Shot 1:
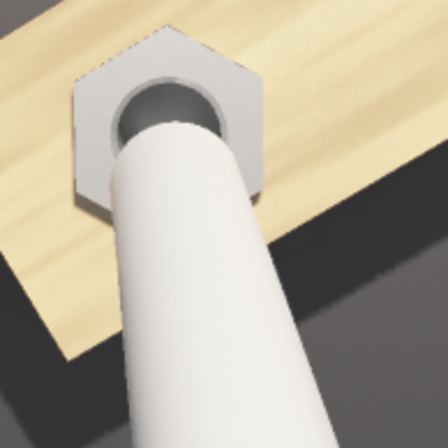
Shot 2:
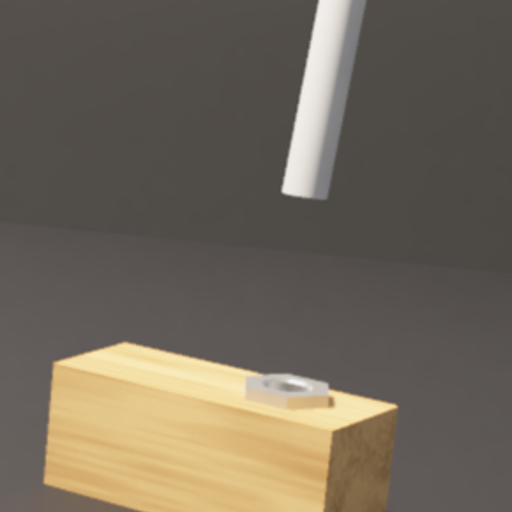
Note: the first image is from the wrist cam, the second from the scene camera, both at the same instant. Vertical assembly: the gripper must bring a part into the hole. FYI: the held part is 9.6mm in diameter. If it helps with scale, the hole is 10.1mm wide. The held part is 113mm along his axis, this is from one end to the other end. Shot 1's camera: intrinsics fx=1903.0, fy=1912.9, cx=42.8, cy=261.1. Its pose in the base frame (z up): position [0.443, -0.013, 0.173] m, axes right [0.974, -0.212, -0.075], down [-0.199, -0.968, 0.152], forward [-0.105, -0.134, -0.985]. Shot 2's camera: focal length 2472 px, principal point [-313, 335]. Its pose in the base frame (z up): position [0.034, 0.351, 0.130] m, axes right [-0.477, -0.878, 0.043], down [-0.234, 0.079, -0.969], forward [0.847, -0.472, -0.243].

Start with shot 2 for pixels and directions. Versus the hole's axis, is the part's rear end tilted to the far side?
Yes

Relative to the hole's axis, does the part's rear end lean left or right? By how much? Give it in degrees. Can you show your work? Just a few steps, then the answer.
Tip at [304, 195]
30 mm back along its center line: [331, 60]
If it were straight, that would be at [318, 60]
The difference has a component of 12.1 px right
At about 4.72 px/mm, that's 12.1 / 4.72 = 2.6 mm
Its rear end leans asin(2.6 / 30) = 5° that way, so its tip points left
Final answer: 5° right

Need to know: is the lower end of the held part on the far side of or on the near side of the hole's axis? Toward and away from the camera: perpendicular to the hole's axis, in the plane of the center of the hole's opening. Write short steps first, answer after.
Tip at [304, 195], hole at [286, 385]
Gap along the axis ≈ 43.1 mm
Pushed straight in, it lands at [284, 384]
Its miss has a component of 0.8 px to the far side
Scale that way ≈ 1.09 px/mm
Offset = 0.8 / 1.09 = 0.7 mm
Final answer: Far side
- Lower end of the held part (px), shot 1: [175, 186]
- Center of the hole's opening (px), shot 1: [168, 135]
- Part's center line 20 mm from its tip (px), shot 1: [192, 265]
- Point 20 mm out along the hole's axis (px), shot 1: [166, 156]
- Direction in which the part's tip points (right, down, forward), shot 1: [0.01, -0.29, 0.96]
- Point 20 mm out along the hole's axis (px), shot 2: [296, 298]
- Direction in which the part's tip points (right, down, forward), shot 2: [-0.16, 0.98, 0.14]
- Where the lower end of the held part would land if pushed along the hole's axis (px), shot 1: [178, 135]
